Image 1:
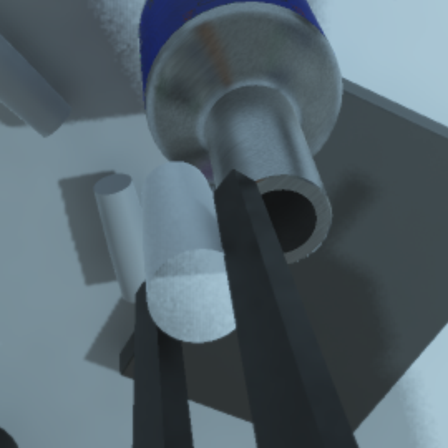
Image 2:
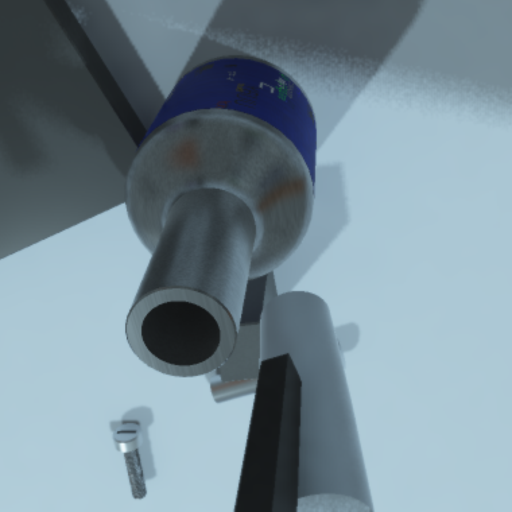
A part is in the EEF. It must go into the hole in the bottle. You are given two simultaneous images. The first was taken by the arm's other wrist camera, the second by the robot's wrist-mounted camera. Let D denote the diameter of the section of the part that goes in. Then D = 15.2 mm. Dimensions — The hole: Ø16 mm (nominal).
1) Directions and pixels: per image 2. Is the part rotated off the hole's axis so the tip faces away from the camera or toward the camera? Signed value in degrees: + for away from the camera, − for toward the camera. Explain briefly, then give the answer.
If it were straight, the part would be seen about 35° from end-on
It's seen about 41° from end-on
Its tail end leans 41 - 35 = 6° away from the camera, so its tip points toward the camera
Answer: -6
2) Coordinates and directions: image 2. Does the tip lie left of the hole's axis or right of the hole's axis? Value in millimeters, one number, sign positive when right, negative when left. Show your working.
Tip at (295, 318), hole at (180, 334)
Gap along the axis ≈ 9.0 mm
Pushed straight in, it lands at (297, 292)
Its miss has a component of 106.9 px right
Scale that way ≈ 5.03 px/mm
Offset = 106.9 / 5.03 = 21.3 mm
Answer: +21.3
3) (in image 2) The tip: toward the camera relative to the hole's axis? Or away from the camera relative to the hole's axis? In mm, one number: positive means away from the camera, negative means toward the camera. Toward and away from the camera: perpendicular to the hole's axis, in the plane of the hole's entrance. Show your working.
Image 2: tip at (295, 318), hole at (180, 334)
Image 1: tip at (175, 193), hole at (278, 222)
Let g be the gap along the axis, d the offset away from image 2's camera, and s the offset to the right in image 2
s ≈ 21.3 mm
In image 2 it looks -7.9 mm out along the axis: 0.61 g + 0.79 d - 0.09 s = -7.9
In image 1 it looks -17.4 mm across the axis (right is positive): 0.99 d - 0.14 s = -17.4
Solving: g = 9.1 mm, d = -14.6 mm
Answer: -14.6
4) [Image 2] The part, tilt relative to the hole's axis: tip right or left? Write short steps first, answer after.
Tip at (295, 318)
30 mm back along its center line: (310, 447)
If it were straight, that would be at (287, 433)
The difference has a component of 25.6 px right
At about 6.5 px/mm, that's 25.6 / 6.5 = 3.9 mm
Its tail end leans asin(3.9 / 30) = 7° that way, so its tip points left
Answer: left
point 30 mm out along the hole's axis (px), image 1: (302, 308)
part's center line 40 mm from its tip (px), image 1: (196, 284)
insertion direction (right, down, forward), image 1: [0.02, -0.56, 0.83]
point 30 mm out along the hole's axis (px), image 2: (149, 441)
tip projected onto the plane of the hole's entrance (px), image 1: (172, 171)
